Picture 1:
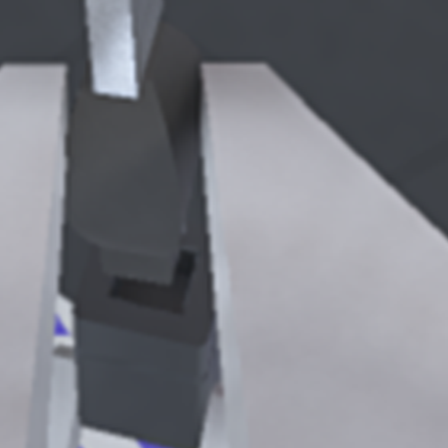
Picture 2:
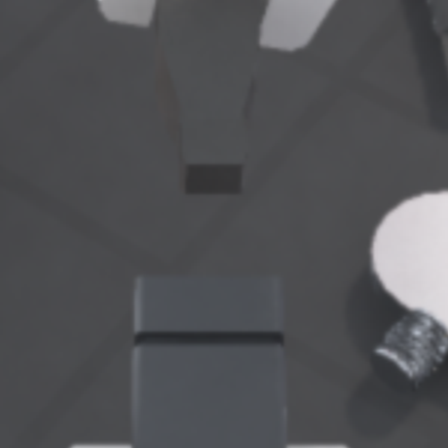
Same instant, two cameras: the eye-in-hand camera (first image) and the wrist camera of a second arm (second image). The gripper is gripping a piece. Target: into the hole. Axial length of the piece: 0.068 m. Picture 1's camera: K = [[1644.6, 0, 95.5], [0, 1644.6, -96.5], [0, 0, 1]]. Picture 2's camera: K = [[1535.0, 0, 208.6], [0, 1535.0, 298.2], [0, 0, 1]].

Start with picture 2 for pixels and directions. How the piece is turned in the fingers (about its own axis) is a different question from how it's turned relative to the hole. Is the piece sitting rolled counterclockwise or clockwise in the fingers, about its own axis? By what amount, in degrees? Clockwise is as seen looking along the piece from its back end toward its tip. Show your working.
Across its tip, its midline runs from (185, 179) to (241, 178)
Square in the fingers, that would run from (186, 176) to (240, 182)
So it's rolled about 13° clockwise
Final answer: 13° clockwise
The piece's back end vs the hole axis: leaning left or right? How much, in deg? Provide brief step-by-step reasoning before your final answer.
Tip at (213, 179)
20 mm back along its center line: (205, 21)
If it were straight, that would be at (213, 20)
The difference has a component of 7.9 px left
At about 9.36 px/mm, that's 7.9 / 9.36 = 0.8 mm
Its back end leans asin(0.8 / 20) = 2° that way, so its tip points right
Final answer: 2° left
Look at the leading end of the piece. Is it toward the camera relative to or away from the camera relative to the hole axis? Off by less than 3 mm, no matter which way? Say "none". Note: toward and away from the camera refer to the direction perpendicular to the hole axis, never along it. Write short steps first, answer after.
Picture 2: tip at (213, 179), hole at (209, 309)
Picture 1: tip at (144, 254), hole at (154, 273)
Let g be the gap along the axis, d the offset away from picture 2's camera, and s the offset to the right in picture 2
s ≈ 0.5 mm
In picture 2 it looks 13.1 mm out along the axis: 0.89 g - 0.46 d = 13.1
In picture 1 it looks 1.7 mm out along the axis: 0.54 g + 0.81 d - 0.2 s = 1.7
Solving: g = 11.8 mm, d = -5.6 mm
Final answer: Toward
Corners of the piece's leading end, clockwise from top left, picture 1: (122, 226), (179, 235), (167, 284), (109, 274)
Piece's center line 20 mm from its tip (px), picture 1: (135, 122)
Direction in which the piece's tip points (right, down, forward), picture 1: [0.06, 0.72, 0.69]
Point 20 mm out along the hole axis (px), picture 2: (209, 142)
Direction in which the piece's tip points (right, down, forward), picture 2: [0.04, 0.88, -0.47]
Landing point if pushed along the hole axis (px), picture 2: (213, 282)
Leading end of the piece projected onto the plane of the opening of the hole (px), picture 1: (144, 321)
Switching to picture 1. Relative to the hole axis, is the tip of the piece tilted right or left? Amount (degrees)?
2° right
